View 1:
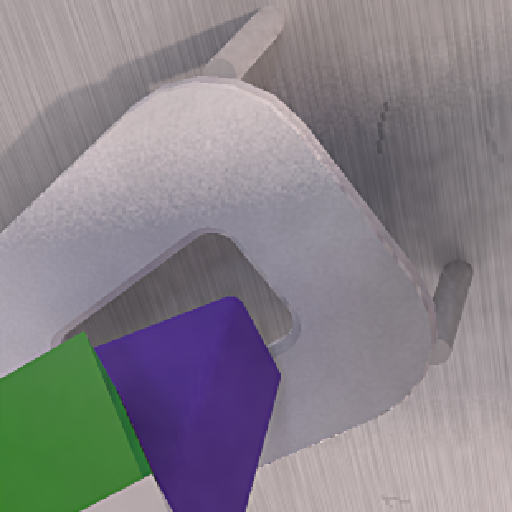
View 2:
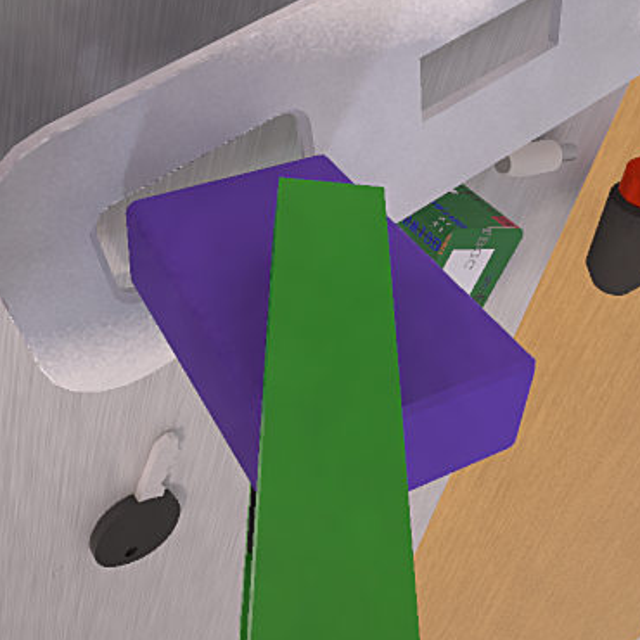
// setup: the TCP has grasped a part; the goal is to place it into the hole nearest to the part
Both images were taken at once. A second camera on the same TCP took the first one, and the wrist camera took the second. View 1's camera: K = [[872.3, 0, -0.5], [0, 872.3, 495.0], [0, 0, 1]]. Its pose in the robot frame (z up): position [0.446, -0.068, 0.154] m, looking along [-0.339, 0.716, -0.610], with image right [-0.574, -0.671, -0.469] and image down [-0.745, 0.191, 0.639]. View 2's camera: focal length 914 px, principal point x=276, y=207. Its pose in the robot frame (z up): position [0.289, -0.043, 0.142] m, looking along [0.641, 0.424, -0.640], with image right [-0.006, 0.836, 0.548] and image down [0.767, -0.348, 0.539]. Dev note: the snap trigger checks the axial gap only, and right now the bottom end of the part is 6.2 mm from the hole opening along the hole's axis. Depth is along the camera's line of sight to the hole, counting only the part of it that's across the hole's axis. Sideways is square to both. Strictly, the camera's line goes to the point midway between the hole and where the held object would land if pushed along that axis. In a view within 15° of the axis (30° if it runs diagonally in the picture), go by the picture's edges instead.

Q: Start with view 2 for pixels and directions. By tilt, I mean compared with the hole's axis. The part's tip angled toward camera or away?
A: away
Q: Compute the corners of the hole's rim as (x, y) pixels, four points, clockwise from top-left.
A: x=92, y=221, x=301, y=109, x=314, y=196, x=126, y=304
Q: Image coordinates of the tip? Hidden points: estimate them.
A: x=229, y=216
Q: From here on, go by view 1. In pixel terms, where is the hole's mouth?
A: x=164, y=341
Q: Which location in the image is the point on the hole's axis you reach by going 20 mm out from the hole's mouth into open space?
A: x=120, y=405
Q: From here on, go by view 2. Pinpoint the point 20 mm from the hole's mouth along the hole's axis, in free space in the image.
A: x=272, y=271
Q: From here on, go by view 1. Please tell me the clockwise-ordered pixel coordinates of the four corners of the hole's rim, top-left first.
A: x=49, y=347, x=214, y=226, x=301, y=332, x=124, y=430
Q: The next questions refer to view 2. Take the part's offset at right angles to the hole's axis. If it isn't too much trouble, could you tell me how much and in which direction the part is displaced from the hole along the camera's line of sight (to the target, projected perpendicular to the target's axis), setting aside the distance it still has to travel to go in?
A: 2.3 mm toward the camera
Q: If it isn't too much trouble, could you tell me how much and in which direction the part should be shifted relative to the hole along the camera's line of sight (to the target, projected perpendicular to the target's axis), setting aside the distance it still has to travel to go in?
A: 2.3 mm away from the camera
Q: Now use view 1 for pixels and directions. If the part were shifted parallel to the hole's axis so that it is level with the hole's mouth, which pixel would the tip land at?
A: x=172, y=352
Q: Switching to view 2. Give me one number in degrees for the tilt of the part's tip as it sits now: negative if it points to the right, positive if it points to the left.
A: -3°
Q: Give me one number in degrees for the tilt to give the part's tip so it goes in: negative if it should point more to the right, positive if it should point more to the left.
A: +3°
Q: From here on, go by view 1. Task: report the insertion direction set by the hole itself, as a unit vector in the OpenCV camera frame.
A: [0.47, -0.64, 0.61]
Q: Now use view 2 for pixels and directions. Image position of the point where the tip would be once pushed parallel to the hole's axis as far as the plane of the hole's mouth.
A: x=211, y=197
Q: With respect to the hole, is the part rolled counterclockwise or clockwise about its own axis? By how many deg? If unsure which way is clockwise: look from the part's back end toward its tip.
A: clockwise, 14 deg
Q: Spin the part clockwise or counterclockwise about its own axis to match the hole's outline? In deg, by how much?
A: counterclockwise, 14 deg
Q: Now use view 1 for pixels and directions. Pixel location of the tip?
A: x=159, y=371
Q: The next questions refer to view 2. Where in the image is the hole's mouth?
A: x=213, y=207
